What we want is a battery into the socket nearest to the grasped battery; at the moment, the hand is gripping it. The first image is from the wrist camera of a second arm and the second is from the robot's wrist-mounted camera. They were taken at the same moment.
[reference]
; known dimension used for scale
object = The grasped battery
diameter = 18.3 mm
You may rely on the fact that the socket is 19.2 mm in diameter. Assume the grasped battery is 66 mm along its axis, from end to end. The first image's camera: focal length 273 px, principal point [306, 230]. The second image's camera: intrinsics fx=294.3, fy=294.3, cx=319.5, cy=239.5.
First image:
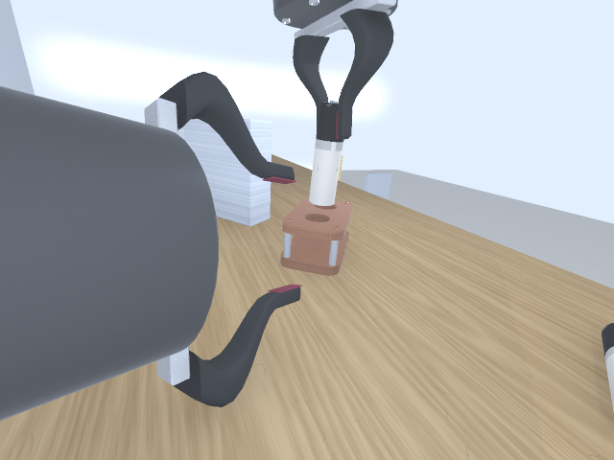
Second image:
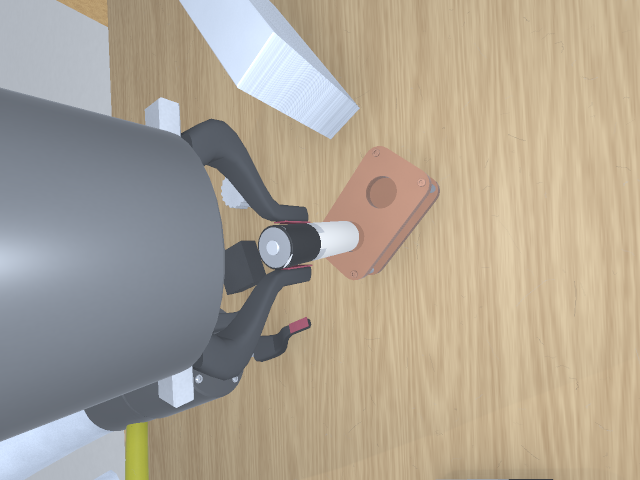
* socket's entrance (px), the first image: [317, 217]
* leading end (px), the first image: [321, 202]
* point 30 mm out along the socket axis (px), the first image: [321, 176]
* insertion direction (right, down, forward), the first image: [-0.07, 0.93, 0.36]
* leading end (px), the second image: [345, 236]
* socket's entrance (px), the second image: [350, 236]
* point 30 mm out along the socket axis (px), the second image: [326, 237]
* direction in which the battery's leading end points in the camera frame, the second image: [0.52, -0.08, 0.85]
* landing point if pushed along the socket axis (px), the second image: [353, 236]
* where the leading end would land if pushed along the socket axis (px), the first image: [319, 217]

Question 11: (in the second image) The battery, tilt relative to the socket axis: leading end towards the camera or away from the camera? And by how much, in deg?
0 degrees

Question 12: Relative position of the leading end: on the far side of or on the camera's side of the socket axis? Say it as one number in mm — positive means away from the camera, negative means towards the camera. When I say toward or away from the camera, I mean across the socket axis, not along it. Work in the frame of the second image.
-2.4

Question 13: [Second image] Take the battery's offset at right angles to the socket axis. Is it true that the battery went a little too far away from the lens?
No

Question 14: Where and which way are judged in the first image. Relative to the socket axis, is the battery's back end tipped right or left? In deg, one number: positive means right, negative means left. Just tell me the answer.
2
